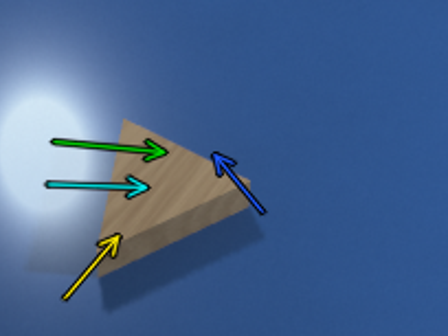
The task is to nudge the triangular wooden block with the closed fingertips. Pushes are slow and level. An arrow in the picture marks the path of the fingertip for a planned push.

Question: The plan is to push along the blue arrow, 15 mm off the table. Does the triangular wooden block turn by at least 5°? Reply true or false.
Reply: true
